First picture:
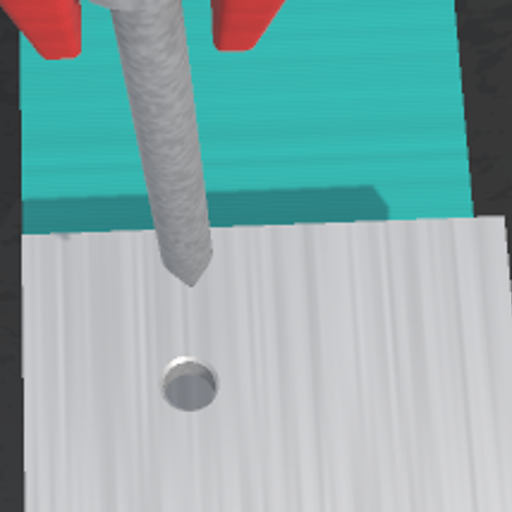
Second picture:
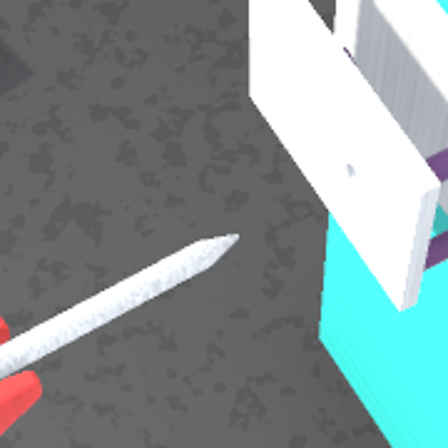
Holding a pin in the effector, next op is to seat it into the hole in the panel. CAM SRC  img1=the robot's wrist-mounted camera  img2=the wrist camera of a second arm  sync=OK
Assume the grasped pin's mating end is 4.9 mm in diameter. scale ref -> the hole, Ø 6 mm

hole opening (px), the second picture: (353, 180)
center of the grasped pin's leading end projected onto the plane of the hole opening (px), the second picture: (353, 177)
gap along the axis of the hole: 24.1 mm

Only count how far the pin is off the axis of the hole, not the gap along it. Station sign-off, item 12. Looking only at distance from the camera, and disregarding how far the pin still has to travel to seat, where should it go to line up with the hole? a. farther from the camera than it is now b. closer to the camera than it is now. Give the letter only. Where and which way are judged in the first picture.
a

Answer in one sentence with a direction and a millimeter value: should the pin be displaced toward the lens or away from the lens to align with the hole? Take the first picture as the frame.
It should be displaced 0.7 mm away from the lens.
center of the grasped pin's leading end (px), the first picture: (191, 283)

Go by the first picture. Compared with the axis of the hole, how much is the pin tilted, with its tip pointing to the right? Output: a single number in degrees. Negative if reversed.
4
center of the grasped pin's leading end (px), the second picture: (238, 235)
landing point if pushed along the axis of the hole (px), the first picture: (189, 389)
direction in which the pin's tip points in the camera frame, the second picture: [0.81, -0.49, 0.32]
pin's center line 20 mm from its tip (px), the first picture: (176, 190)

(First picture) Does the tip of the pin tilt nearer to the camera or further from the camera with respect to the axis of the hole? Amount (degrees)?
6 degrees further
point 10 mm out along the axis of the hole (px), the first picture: (190, 343)
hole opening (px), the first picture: (189, 383)
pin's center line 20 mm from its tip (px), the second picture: (143, 286)
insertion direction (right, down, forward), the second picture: [0.86, -0.47, 0.20]
